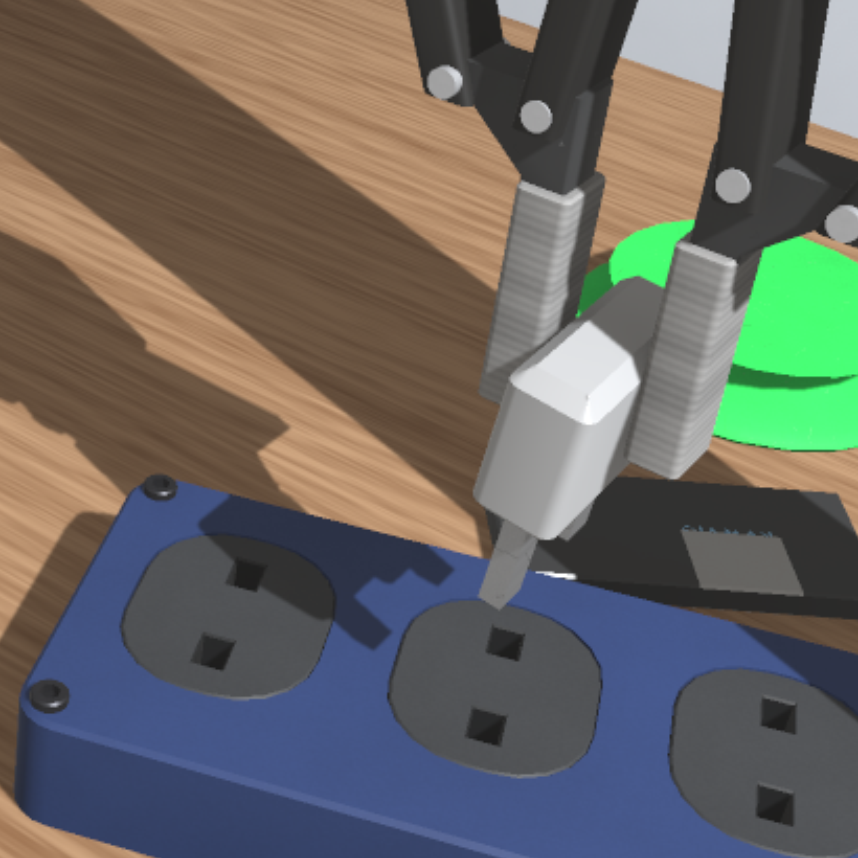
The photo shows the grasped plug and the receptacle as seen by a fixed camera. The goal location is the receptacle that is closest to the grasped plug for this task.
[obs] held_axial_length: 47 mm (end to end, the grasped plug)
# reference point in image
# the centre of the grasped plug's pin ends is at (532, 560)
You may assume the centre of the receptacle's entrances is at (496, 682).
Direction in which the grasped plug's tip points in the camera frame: [-0.14, 0.76, 0.64]
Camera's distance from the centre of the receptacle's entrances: 32.2 cm
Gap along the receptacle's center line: 28 mm
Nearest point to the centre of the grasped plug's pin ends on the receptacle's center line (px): (529, 552)
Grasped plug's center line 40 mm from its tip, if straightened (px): (586, 351)
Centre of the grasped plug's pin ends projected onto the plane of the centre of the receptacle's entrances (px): (498, 690)
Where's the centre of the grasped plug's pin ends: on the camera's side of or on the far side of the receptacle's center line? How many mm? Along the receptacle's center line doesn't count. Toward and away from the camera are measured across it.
Camera's side, 2 mm
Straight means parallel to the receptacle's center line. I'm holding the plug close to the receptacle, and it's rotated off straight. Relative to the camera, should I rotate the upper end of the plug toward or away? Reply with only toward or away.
away
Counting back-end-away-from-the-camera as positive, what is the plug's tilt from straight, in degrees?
-4.4 degrees
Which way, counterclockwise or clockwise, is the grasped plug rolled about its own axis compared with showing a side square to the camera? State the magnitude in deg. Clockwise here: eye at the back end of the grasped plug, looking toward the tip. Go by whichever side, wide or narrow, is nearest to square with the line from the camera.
Clockwise, 16.7°
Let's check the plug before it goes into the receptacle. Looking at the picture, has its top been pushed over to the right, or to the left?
Right
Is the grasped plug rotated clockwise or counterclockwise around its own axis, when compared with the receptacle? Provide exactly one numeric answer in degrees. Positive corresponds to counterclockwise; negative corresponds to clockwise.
-21.1
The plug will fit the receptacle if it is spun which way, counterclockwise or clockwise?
counterclockwise
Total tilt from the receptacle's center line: 5.9°
